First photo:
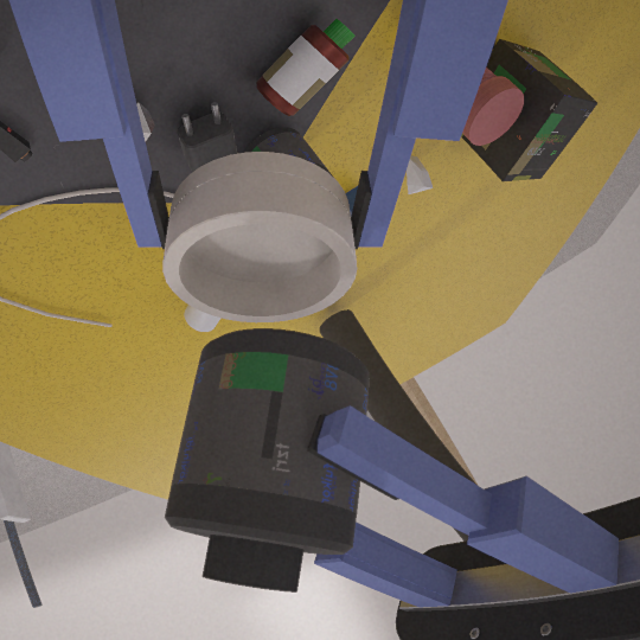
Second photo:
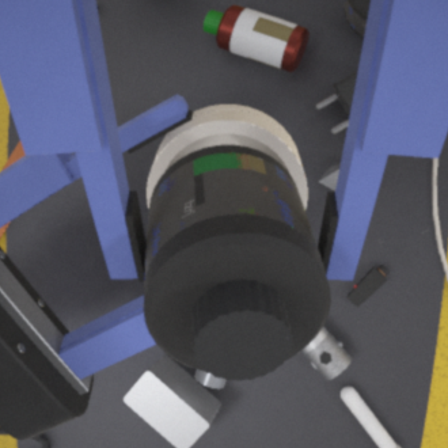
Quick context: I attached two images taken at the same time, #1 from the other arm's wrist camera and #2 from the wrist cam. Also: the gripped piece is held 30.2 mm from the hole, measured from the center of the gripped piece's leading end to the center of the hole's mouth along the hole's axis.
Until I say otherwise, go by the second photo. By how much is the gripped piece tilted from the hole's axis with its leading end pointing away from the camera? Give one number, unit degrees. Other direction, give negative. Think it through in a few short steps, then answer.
Leading end at (224, 209)
50 mm back along its center line: (237, 306)
If it were straight, that would be at (221, 287)
The difference has a component of 20.3 px away from the camera
At about 3.09 px/mm, that's 20.3 / 3.09 = 6.6 mm
Its rear end leans asin(6.6 / 50) = 8° that way, so its leading end points towards the camera
Final answer: -8
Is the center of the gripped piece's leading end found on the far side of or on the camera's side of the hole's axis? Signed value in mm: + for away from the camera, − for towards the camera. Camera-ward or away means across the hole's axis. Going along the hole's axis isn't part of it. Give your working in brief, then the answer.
The second photo: leading end at (224, 209), hole at (226, 197)
The first photo: leading end at (285, 365), hole at (259, 276)
Let g be the gap along the axis, d the offset away from the second photo's camera, and s the offset to the right in the second photo
s ≈ -0.7 mm
In the second photo it looks 4.1 mm out along the axis: 0.4 g + 0.92 d = 4.1
In the first photo it looks 27.1 mm out along the axis: 0.83 g - 0.28 d + 0.49 s = 27.1
Solving: g = 30.1 mm, d = -8.7 mm
Final answer: -8.7
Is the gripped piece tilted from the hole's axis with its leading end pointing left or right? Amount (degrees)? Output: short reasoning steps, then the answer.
Leading end at (224, 209)
50 mm back along its center line: (237, 306)
If it were straight, that would be at (221, 287)
The difference has a component of 16.7 px right
At about 3.7 px/mm, that's 16.7 / 3.7 = 4.5 mm
Its rear end leans asin(4.5 / 50) = 5° that way, so its leading end points left
Final answer: 5° left
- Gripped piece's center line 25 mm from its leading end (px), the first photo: (272, 444)
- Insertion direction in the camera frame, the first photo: [0.00, -0.85, 0.52]
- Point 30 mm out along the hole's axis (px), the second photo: (225, 231)
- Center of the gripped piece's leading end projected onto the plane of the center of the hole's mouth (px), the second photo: (226, 177)
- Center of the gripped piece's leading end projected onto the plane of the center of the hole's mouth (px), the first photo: (283, 282)
